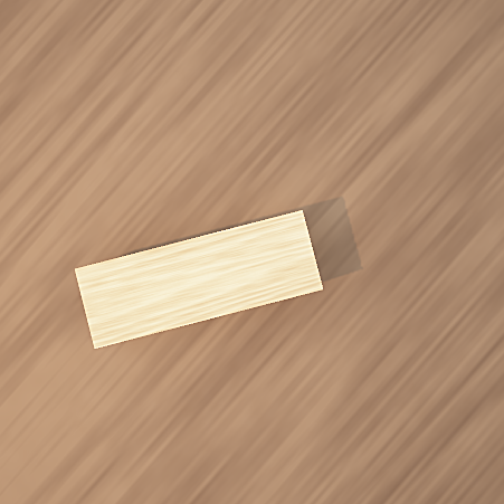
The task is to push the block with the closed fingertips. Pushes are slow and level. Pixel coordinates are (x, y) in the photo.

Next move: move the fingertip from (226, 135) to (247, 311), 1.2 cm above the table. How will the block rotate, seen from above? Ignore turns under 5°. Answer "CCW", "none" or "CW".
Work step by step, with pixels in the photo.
In the photo, it goes mostly down.
The center of mass is at (201, 277).
The push's line passes right of the center of mass.
Pushing down, right of the center of mass, turns it clockwise.
Answer: CW
